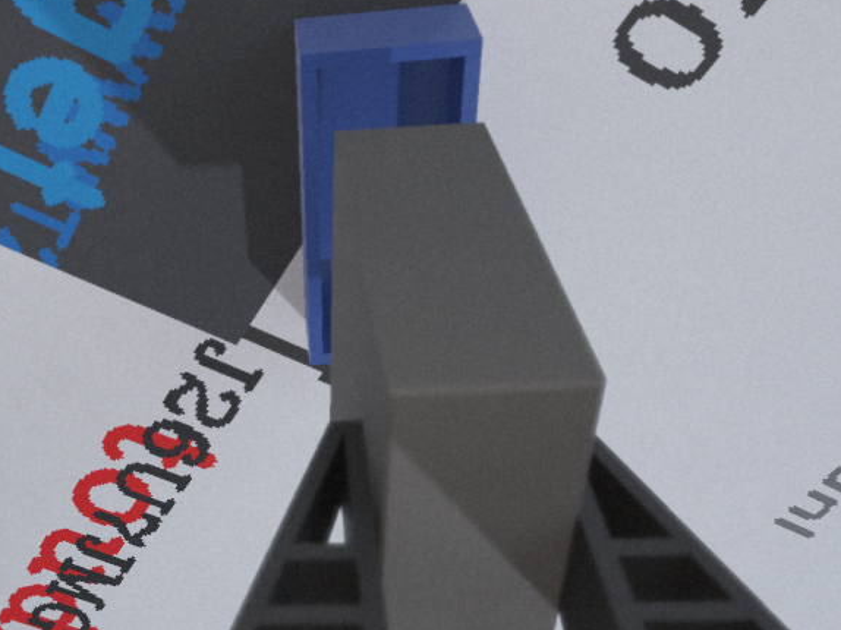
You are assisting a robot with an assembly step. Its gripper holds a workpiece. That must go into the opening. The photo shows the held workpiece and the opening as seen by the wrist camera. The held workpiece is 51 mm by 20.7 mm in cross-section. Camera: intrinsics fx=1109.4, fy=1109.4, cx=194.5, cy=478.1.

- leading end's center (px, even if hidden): [399, 285]
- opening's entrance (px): [386, 220]
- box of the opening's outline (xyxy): [316, 56, 465, 353]
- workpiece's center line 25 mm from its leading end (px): [422, 378]
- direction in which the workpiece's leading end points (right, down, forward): [0.01, -0.64, 0.77]
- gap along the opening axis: 15.9 mm
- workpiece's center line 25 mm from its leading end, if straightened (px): [421, 385]
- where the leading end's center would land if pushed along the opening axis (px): [387, 233]
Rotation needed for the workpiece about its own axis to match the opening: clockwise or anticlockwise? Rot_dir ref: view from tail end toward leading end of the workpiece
anticlockwise
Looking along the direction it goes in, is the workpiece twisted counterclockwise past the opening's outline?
No.
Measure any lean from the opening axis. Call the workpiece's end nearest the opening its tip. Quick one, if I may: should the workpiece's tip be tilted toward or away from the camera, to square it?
Toward
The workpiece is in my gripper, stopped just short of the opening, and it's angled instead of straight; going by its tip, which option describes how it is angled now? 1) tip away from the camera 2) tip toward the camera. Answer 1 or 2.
1
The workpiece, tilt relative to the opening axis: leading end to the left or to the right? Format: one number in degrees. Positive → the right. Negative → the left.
-1
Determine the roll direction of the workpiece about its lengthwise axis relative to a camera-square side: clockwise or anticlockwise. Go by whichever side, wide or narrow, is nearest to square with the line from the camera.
clockwise
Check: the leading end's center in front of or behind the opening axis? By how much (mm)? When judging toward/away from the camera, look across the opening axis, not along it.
behind, 2.4 mm
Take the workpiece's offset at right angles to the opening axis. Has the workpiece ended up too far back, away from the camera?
Yes
